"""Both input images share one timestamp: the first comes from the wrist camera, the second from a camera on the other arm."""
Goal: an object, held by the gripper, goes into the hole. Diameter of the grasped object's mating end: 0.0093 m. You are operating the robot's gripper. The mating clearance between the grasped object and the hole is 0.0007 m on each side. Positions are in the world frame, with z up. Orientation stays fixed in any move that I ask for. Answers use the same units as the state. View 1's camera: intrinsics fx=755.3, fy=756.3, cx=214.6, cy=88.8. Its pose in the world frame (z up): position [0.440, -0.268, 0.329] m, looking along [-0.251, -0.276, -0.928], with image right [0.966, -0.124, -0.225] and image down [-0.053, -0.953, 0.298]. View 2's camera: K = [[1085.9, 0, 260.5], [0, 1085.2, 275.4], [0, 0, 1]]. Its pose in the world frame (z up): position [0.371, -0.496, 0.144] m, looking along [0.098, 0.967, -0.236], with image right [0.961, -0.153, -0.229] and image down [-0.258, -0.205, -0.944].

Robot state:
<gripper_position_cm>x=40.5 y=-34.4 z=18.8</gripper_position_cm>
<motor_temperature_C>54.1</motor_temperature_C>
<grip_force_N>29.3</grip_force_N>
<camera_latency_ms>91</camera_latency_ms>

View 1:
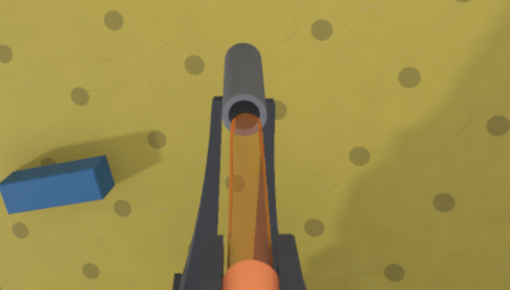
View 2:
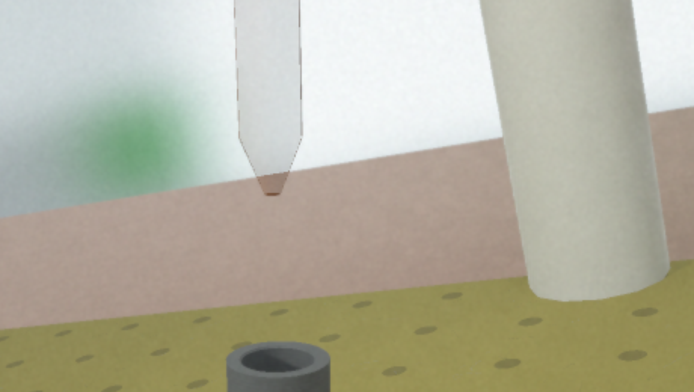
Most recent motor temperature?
54.1 C
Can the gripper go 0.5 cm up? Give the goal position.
x=40.5 y=-34.4 z=19.3
